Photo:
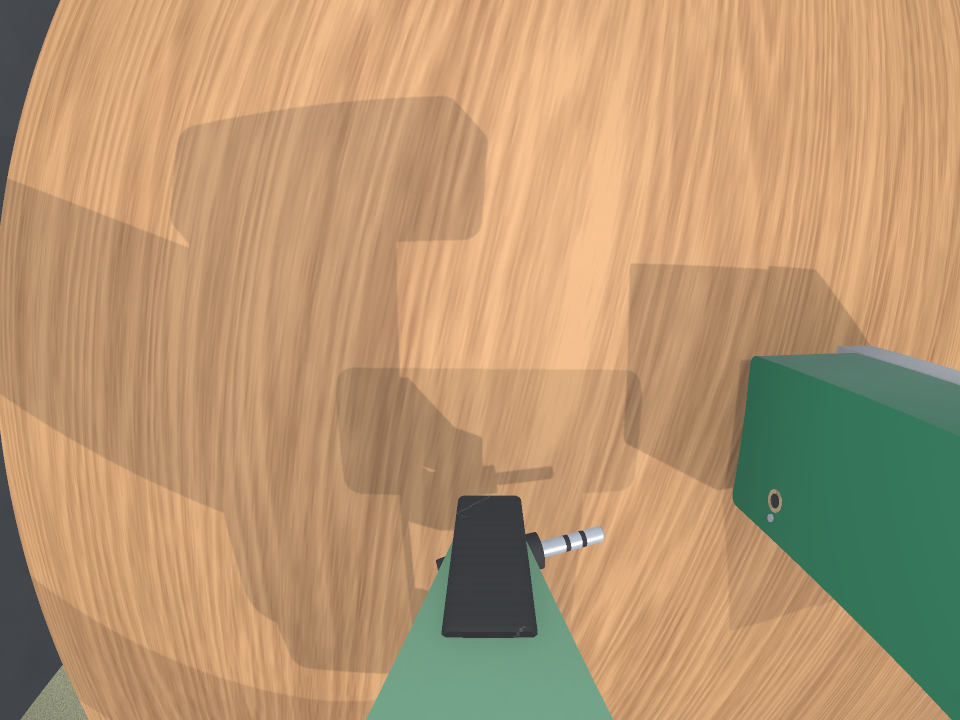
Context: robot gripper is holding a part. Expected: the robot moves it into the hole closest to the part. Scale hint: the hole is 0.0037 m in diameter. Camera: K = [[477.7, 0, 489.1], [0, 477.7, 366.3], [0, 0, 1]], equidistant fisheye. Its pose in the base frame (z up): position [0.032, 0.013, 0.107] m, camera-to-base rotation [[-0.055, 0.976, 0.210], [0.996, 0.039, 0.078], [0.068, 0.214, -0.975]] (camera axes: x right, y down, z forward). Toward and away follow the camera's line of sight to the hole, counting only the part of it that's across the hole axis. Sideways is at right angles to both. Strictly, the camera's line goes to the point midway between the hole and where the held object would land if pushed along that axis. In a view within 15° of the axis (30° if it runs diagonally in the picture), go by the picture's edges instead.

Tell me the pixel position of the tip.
[602, 533]
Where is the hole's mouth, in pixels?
[774, 501]
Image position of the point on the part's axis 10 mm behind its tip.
[557, 545]
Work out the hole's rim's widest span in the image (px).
15 px
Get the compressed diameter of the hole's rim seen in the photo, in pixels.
9 px
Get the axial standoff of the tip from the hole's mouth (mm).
44.7 mm
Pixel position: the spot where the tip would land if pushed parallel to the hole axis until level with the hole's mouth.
[775, 505]
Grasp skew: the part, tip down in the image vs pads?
No
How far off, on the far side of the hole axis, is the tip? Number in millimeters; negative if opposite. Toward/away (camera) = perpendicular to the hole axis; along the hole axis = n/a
-0.2
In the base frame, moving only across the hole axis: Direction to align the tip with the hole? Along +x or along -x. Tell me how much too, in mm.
-x, 0.9 mm
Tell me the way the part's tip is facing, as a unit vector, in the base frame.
[-0.16, 0.97, -0.16]
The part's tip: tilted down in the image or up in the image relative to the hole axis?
Up
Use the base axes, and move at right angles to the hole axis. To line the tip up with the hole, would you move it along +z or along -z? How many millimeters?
-z, 0.8 mm
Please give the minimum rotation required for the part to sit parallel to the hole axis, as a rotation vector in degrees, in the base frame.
[9, 1, -5]
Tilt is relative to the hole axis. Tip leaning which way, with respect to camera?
Away from the camera.
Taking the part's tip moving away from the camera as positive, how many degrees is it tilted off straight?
5°
